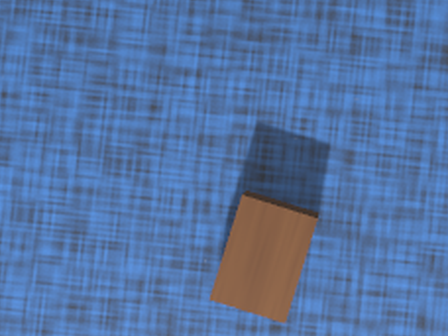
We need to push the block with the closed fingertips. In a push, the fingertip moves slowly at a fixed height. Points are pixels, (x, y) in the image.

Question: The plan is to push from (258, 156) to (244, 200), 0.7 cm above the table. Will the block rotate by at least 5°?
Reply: Yes.
